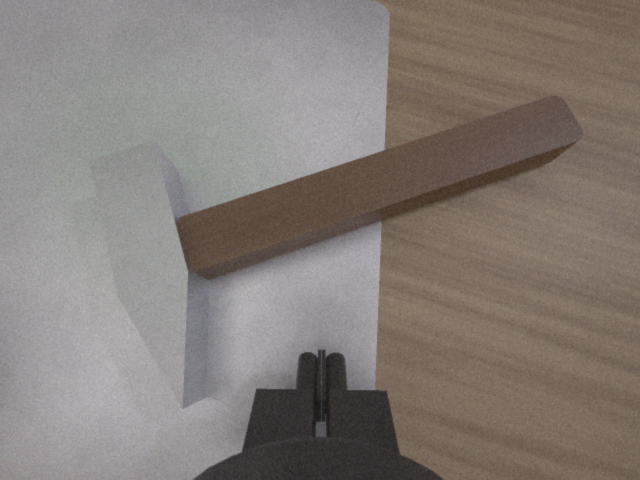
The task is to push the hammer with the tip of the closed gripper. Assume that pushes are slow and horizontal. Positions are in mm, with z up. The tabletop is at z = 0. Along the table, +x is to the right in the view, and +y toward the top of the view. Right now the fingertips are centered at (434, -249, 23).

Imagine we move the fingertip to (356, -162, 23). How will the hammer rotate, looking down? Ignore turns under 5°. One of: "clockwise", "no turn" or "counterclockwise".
counterclockwise

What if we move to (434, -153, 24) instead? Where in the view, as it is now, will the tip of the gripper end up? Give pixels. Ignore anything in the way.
(321, 126)

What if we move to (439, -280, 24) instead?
(336, 453)

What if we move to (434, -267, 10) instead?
(321, 405)

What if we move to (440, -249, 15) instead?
(337, 358)
